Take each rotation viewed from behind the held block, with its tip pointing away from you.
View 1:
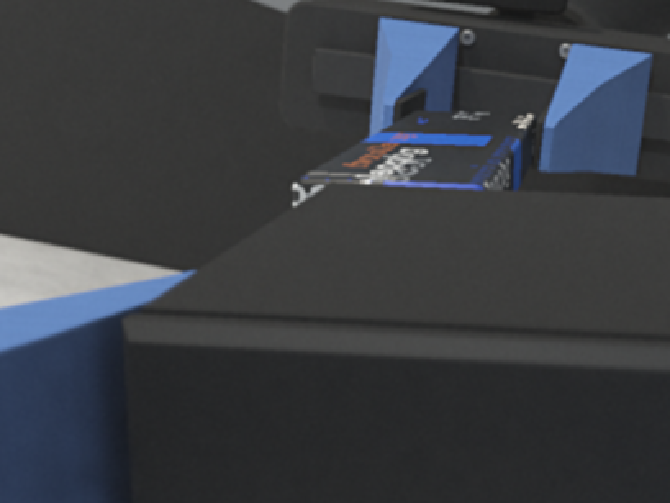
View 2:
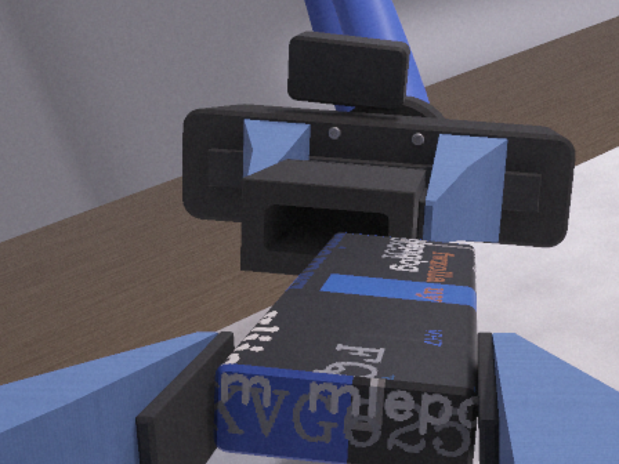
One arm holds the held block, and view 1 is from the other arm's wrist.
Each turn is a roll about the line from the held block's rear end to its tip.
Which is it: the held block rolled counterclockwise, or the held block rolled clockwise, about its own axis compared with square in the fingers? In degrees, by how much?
6° clockwise
